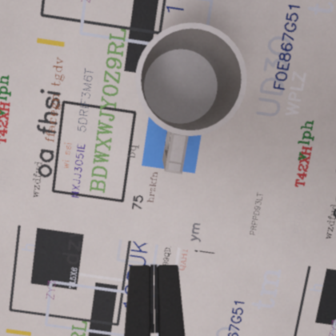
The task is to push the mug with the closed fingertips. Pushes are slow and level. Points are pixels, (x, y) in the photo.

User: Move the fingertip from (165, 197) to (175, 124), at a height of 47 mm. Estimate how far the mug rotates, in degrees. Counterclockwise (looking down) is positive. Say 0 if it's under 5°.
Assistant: 0
